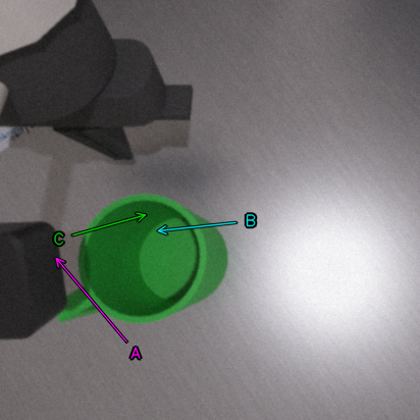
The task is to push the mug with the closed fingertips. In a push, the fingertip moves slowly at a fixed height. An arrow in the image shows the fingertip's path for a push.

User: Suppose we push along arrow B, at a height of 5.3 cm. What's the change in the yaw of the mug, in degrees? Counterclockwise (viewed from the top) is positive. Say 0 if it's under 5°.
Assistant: 31
